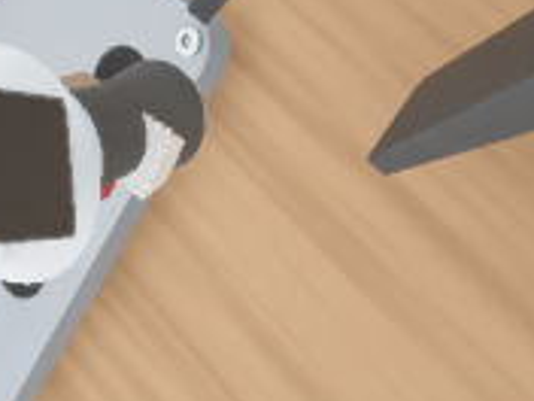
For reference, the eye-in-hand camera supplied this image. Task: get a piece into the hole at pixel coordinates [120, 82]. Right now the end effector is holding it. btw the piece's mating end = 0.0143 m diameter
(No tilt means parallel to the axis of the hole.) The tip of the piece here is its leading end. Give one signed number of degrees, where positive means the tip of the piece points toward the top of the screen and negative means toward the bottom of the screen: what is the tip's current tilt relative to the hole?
13
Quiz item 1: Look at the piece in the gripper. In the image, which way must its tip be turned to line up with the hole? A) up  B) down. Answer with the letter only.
B
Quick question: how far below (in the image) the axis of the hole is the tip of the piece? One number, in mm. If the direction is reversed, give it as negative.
4
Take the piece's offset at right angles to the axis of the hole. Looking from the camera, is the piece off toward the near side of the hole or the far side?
Near side
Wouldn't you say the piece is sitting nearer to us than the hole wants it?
Yes
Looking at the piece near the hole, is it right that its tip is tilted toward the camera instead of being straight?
No
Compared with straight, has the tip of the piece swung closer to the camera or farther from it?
farther
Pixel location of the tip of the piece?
(177, 108)
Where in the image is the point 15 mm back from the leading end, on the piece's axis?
(125, 125)
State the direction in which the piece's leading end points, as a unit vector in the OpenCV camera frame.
[0.57, -0.24, 0.79]
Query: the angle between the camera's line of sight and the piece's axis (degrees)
35
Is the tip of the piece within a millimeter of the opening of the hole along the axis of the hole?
no
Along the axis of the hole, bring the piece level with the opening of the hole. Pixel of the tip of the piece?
(257, 115)
